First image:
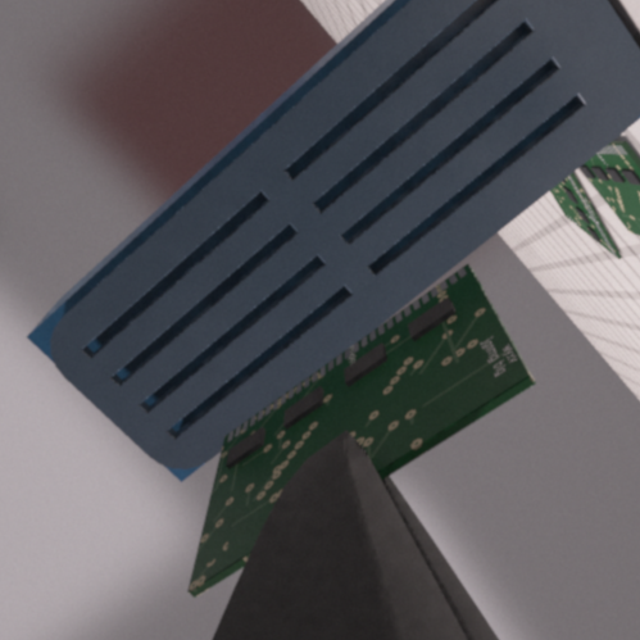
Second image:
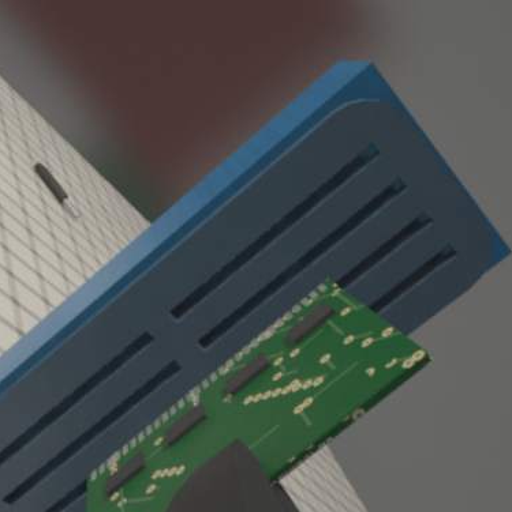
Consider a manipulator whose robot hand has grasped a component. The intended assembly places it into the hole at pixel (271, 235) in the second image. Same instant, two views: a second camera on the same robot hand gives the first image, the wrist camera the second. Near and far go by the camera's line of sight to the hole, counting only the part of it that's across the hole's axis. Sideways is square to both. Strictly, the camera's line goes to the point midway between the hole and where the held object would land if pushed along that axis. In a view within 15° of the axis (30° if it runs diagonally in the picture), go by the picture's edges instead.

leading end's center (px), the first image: [341, 357]
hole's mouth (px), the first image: [256, 365]
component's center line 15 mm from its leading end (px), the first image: [342, 395]
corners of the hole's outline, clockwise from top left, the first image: [166, 431], [344, 285], [352, 294], [174, 438]
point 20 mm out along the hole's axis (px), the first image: [255, 399]
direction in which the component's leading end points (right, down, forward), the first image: [0.07, -0.40, 0.92]
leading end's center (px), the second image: [207, 382]
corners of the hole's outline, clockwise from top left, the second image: [169, 312], [373, 143], [381, 153], [177, 321]
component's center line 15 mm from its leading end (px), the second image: [219, 412]
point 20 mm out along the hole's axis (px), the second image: [285, 257]
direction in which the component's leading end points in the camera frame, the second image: [-0.08, -0.28, 0.96]
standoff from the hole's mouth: 41.0 mm
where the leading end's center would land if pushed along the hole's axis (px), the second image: [196, 313]
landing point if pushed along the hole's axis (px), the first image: [325, 293]
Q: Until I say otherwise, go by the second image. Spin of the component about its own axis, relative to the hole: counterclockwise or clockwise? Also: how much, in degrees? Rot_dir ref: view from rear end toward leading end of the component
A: clockwise, 1°
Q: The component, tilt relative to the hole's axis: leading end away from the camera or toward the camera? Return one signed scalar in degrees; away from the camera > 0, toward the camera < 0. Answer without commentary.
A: 2
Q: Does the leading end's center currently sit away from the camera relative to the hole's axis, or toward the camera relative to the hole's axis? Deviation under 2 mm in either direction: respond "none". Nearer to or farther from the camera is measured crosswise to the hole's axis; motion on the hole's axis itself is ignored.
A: away
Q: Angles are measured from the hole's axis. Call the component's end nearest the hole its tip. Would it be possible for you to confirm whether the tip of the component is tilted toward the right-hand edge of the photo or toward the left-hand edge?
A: It is tilted toward the left-hand edge.
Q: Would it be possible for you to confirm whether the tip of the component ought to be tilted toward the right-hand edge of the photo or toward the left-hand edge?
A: It ought to be tilted toward the right-hand edge.
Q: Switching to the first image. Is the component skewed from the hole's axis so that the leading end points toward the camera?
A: yes
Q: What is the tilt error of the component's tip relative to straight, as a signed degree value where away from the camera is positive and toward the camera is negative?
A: -3°
